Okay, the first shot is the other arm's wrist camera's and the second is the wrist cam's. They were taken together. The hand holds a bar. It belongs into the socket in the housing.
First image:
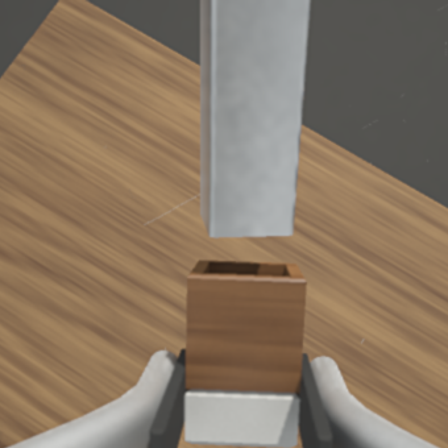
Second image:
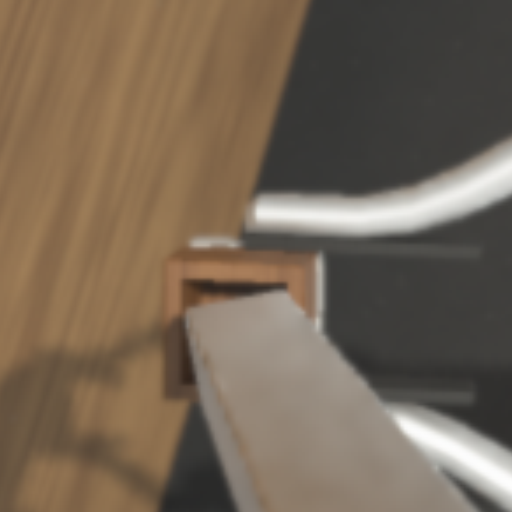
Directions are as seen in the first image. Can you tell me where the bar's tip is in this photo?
(244, 223)
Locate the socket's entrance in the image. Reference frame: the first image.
(247, 268)
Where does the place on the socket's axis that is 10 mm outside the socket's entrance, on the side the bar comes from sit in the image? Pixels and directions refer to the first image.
(249, 216)
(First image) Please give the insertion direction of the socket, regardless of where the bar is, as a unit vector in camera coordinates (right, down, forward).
[-0.04, 0.97, 0.23]
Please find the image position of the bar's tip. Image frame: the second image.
(245, 350)
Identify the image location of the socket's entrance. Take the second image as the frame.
(233, 334)
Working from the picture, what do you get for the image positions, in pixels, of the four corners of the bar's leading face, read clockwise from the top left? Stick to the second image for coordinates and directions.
(182, 309), (287, 289), (305, 391), (203, 412)
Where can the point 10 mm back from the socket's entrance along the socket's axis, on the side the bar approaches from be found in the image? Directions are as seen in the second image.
(223, 346)
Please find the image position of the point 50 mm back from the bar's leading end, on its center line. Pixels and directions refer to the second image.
(290, 431)
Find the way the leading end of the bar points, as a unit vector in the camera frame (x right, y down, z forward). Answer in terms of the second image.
[-0.20, -0.26, 0.94]
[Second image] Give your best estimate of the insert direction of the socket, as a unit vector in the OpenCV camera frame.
[0.03, -0.26, 0.97]
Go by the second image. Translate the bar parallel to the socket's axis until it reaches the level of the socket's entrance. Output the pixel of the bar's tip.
(253, 340)
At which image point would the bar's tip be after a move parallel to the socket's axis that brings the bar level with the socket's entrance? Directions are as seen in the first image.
(243, 271)
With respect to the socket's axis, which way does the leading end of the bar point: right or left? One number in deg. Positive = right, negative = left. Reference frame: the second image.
-13
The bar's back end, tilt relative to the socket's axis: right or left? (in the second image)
Right
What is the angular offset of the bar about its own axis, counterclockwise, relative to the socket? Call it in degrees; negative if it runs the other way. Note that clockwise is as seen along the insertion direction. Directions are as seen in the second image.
+11
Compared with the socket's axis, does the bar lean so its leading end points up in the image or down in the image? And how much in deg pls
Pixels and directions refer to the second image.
Up, 1°
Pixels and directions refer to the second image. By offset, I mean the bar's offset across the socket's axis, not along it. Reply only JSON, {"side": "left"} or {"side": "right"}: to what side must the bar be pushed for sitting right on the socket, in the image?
{"side": "left"}
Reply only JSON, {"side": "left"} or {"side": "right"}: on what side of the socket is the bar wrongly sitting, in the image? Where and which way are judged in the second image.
{"side": "right"}
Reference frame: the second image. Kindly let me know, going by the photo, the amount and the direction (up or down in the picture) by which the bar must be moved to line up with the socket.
Up, 0.9 mm
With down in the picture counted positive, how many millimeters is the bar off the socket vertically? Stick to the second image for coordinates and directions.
0.9 mm
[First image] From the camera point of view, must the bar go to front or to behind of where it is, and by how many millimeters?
To behind, 2.9 mm
